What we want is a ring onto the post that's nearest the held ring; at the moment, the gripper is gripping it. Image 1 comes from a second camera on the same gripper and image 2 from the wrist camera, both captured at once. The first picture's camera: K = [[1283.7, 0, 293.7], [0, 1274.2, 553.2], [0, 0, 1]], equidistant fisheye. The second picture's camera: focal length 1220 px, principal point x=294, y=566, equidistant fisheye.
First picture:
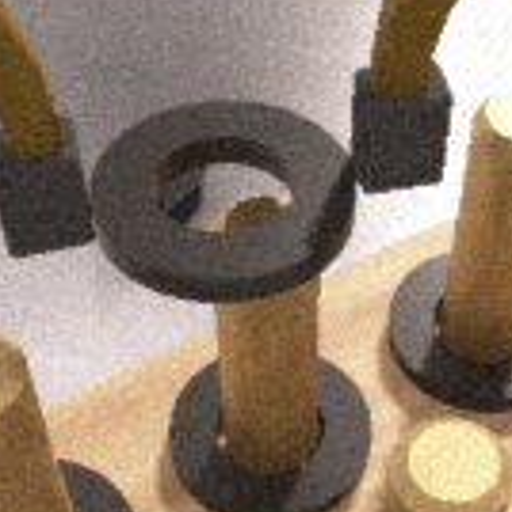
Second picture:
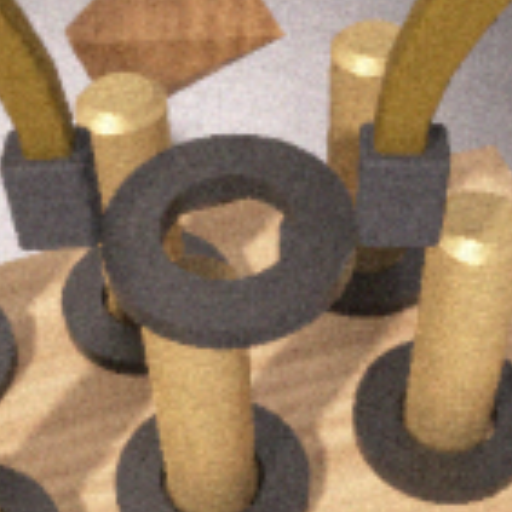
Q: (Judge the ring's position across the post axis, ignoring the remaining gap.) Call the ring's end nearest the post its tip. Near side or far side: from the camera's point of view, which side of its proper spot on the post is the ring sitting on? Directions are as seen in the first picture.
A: Near side

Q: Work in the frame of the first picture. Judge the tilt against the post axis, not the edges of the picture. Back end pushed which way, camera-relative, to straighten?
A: Toward the camera.

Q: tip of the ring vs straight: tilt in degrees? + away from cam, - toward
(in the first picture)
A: -4°

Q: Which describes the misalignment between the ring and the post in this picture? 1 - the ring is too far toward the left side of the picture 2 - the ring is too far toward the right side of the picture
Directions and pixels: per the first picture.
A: 1

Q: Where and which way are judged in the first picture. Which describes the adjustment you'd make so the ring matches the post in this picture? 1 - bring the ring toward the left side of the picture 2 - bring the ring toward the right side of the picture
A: 2
